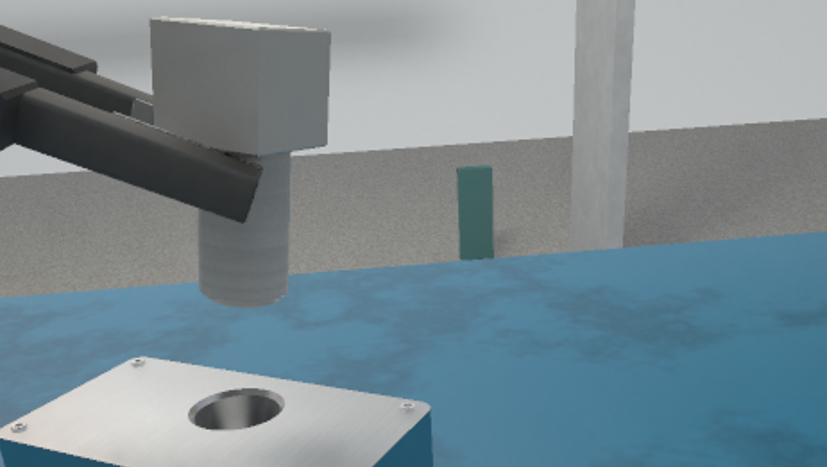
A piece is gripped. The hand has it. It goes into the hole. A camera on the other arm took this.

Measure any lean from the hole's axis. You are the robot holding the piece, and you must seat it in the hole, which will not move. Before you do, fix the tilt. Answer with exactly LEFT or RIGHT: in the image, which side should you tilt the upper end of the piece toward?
LEFT
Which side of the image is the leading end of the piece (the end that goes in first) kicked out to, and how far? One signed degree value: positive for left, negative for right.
8°
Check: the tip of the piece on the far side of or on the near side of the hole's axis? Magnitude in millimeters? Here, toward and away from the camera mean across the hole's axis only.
Near side, 6.0 mm
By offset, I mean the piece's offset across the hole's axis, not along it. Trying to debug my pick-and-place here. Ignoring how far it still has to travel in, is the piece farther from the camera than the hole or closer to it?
Closer
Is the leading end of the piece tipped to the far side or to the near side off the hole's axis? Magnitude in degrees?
0 degrees
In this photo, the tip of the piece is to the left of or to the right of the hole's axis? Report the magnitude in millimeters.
Right, 6.0 mm
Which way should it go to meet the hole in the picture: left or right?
Left
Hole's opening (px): (236, 408)
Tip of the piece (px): (244, 296)
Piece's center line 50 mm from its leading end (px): (243, 81)
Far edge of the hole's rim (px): (234, 391)
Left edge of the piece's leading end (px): (207, 296)
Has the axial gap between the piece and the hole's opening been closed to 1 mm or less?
No
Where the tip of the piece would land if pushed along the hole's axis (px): (261, 414)
